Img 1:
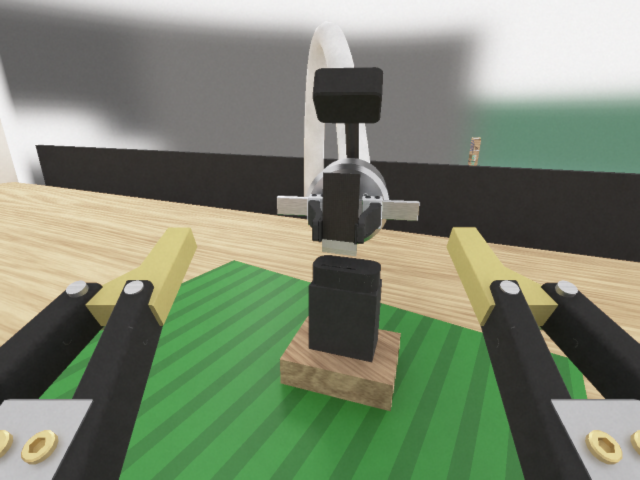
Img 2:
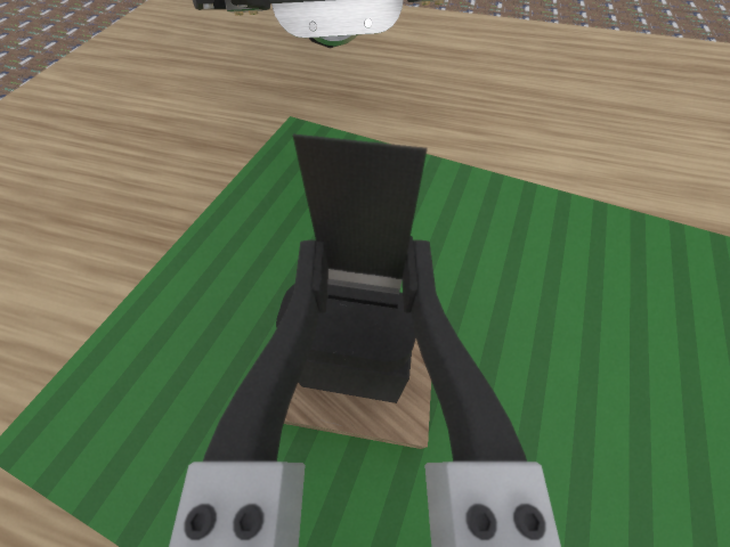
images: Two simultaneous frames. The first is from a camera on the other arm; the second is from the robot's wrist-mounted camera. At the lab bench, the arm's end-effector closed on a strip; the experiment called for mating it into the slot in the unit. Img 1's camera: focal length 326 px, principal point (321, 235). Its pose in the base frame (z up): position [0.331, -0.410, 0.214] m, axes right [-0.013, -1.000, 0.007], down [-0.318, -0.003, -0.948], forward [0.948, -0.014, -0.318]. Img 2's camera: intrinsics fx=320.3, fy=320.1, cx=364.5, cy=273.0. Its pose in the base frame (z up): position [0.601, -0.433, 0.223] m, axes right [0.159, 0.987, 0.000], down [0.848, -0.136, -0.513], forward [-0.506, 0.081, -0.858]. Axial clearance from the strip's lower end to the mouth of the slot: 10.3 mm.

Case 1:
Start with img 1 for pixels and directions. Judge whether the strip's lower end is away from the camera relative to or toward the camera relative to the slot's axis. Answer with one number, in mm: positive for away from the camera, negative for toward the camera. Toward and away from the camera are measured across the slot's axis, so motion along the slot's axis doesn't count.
-0.1
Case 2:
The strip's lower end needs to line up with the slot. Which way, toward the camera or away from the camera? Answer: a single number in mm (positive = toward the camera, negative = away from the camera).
-0.1
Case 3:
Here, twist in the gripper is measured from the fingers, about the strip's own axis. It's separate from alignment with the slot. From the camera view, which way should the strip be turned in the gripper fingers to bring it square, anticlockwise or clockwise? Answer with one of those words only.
anticlockwise
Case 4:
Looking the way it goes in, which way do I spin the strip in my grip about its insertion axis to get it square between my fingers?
Counterclockwise
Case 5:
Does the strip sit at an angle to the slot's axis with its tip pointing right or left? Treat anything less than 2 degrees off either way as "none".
none
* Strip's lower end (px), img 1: (339, 254)
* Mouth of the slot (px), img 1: (338, 267)
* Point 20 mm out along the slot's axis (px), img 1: (339, 241)
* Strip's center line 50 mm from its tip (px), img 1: (341, 184)
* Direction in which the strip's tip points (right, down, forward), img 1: [-0.01, 0.95, 0.32]
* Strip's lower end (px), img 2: (362, 287)
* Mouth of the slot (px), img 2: (362, 301)
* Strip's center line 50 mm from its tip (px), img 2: (359, 173)
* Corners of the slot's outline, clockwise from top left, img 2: (328, 294), (397, 304), (397, 308), (327, 297)
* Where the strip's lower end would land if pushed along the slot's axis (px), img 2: (362, 301)
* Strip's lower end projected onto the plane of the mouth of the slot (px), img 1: (338, 267)
